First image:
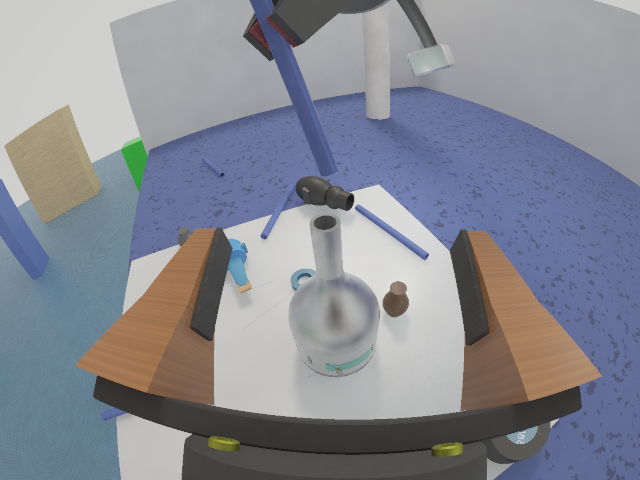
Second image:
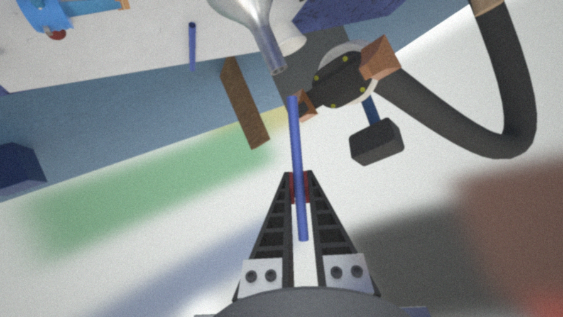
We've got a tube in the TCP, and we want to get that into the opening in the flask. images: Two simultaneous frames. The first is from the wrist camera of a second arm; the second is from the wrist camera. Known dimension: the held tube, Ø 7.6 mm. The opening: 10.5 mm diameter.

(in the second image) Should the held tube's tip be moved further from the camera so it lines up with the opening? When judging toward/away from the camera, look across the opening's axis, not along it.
Yes

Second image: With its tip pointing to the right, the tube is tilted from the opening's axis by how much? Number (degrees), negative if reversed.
18.6
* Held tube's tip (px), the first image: (329, 172)
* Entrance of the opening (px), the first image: (324, 222)
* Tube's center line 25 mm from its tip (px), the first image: (307, 115)
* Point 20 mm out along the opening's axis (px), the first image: (321, 183)
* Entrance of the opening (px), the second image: (278, 70)
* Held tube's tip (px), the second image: (291, 96)
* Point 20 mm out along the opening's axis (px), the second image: (289, 95)
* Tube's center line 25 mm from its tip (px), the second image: (294, 132)
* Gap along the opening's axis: 22 mm
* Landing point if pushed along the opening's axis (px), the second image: (279, 67)
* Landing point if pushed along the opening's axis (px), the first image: (332, 216)

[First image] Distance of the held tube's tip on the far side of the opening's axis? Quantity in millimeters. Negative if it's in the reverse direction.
4

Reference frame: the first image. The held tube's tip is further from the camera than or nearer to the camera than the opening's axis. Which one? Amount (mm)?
Further, 4 mm

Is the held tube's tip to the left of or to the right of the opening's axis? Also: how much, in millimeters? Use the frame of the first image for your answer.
Right, 4 mm
